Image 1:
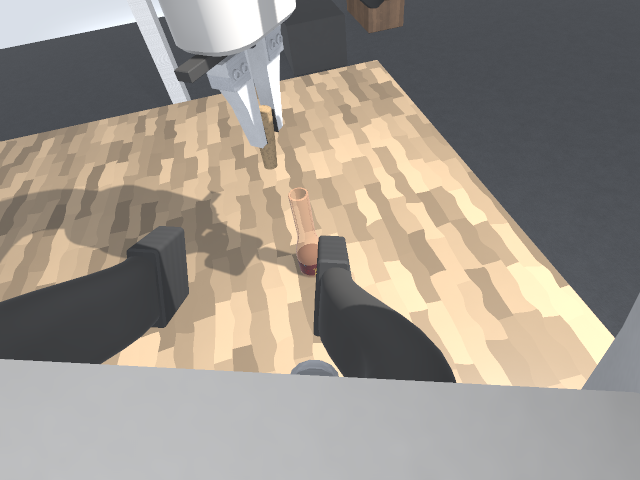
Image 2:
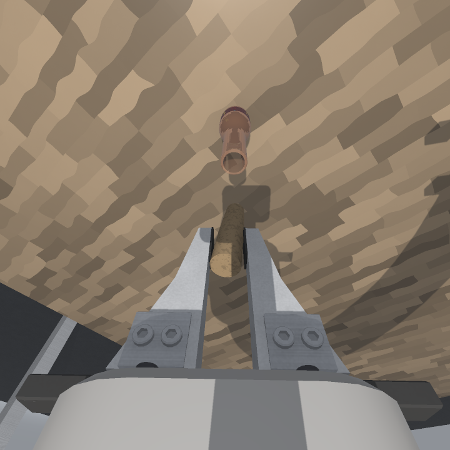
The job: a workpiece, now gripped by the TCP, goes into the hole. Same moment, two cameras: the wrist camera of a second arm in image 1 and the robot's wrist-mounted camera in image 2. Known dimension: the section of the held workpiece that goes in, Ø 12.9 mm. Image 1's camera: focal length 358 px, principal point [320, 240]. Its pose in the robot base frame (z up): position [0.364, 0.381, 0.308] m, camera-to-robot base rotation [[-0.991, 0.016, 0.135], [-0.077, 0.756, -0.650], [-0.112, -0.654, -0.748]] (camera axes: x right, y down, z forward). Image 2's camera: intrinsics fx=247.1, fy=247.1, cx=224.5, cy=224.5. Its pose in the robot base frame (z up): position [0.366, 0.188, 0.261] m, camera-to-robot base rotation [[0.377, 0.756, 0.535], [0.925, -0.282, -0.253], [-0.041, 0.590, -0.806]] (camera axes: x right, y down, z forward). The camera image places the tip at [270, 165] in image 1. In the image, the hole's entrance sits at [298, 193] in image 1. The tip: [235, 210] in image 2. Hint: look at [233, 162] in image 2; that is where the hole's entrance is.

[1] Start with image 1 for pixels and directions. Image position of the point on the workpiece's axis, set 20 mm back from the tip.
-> [266, 142]

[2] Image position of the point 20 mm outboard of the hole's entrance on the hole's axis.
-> [293, 174]

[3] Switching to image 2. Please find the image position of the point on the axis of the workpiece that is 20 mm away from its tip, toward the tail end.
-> [231, 231]

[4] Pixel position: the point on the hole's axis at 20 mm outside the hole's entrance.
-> [233, 176]

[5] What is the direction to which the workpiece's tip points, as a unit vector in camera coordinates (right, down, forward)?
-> [0.13, -0.56, 0.82]

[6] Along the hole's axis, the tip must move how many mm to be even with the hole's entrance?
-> 24.7 mm

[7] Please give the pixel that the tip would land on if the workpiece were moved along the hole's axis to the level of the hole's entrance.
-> [235, 190]

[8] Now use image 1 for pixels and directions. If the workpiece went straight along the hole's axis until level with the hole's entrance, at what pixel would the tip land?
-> [277, 189]

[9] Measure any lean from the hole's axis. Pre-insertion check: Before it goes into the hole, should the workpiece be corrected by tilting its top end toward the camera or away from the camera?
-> Its top end should be tilted 3° toward the camera.

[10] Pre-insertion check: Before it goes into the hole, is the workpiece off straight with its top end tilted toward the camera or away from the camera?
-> Its top end is tilted 3° away from the camera.

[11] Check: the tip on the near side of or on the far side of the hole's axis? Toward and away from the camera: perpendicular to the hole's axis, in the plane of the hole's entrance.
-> Far side

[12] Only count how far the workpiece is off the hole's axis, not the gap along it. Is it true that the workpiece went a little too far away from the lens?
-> Yes

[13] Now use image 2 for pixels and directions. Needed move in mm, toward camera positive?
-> 19.0 mm

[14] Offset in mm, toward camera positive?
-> -19.0 mm

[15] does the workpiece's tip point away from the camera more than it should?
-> yes
